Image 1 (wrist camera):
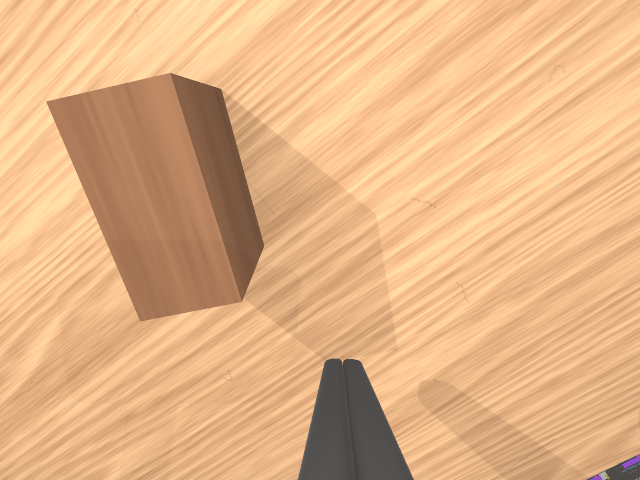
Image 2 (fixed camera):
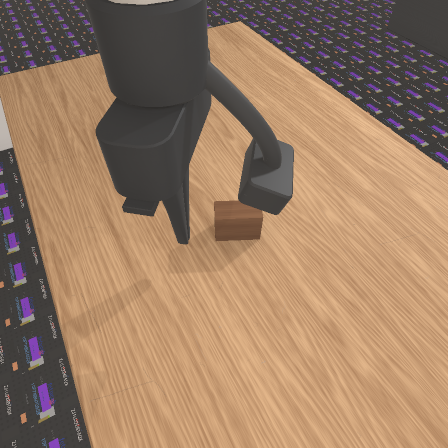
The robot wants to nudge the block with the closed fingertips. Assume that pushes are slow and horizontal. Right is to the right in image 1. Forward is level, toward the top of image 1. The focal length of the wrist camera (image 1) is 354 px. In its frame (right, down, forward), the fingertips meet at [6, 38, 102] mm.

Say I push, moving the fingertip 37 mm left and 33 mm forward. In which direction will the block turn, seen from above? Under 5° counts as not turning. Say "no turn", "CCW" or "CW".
CW

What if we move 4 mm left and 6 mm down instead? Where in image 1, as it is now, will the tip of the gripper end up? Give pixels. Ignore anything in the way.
[328, 356]

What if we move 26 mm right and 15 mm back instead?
[425, 411]

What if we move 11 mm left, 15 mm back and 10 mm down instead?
[304, 389]
